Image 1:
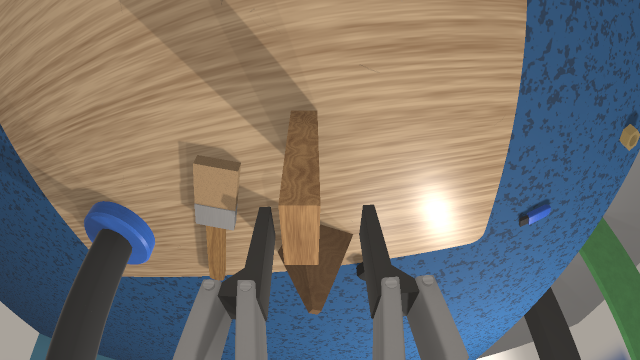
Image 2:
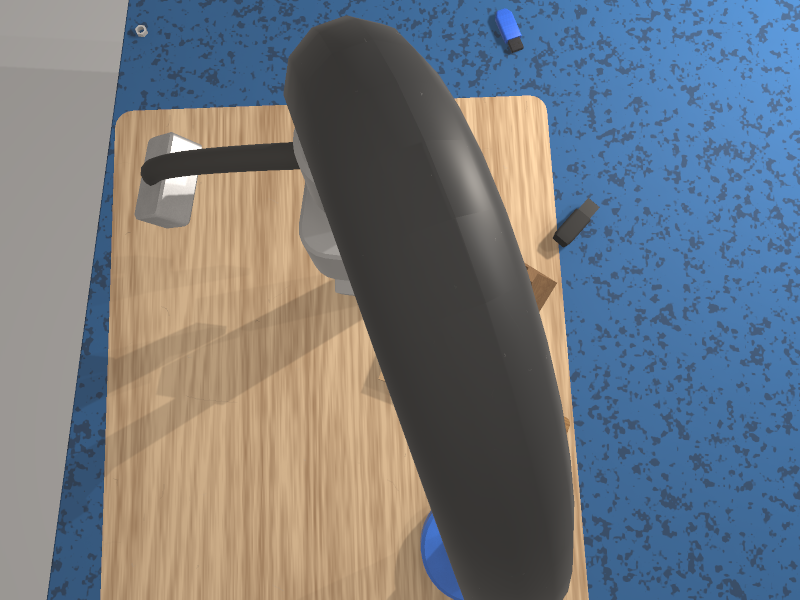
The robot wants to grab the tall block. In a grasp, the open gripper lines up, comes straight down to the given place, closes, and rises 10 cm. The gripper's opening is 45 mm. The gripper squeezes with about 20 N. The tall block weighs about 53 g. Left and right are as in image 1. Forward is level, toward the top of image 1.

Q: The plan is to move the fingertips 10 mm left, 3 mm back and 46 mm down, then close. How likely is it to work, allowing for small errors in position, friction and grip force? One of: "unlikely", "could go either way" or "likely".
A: likely
